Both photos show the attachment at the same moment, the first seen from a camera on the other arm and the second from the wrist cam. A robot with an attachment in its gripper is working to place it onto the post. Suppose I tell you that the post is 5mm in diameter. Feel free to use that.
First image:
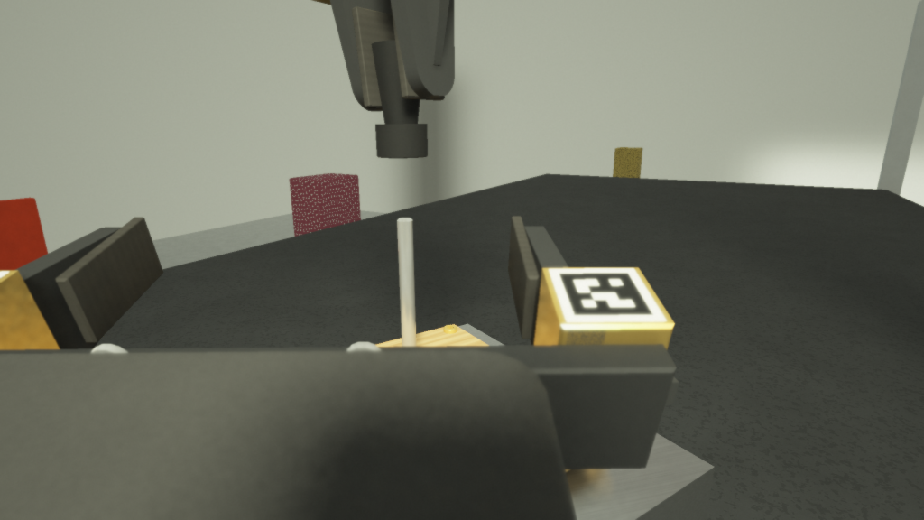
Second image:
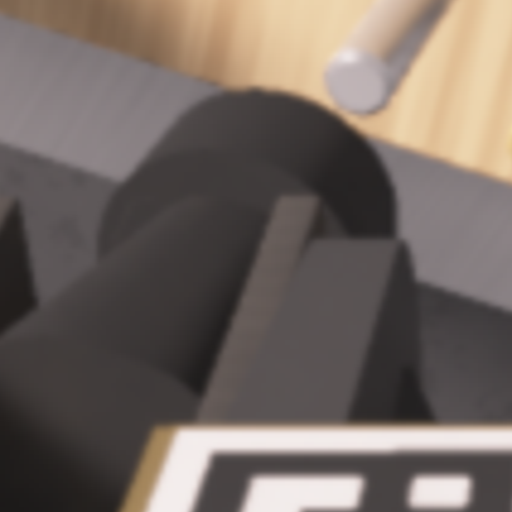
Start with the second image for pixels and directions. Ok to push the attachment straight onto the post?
Yes. It's lined up and straight, so push it straight on.
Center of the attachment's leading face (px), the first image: (402, 156)
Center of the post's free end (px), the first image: (404, 218)
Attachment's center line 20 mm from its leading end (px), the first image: (400, 88)
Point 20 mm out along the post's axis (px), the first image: (402, 154)
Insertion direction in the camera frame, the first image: [0.00, 0.96, 0.27]
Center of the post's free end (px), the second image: (357, 86)
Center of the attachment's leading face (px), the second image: (276, 202)
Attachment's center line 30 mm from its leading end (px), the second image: (101, 452)
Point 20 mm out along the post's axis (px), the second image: (272, 207)
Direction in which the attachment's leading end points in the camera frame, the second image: [0.11, -0.49, 0.86]
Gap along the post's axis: 19.3 mm
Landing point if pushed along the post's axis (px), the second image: (358, 86)
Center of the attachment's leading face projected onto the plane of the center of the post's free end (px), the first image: (404, 218)
